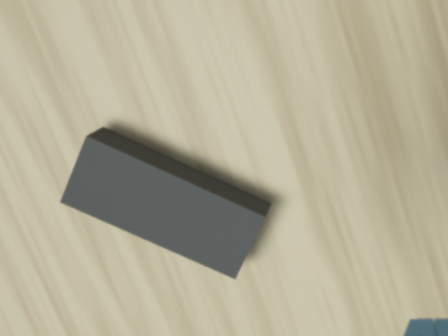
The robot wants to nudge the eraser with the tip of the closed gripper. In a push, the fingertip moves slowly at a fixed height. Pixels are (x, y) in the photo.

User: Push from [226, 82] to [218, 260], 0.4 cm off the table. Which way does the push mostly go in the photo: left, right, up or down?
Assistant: down

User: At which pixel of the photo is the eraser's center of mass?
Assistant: [169, 202]

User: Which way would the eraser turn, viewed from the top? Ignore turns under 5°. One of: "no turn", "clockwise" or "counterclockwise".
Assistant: clockwise
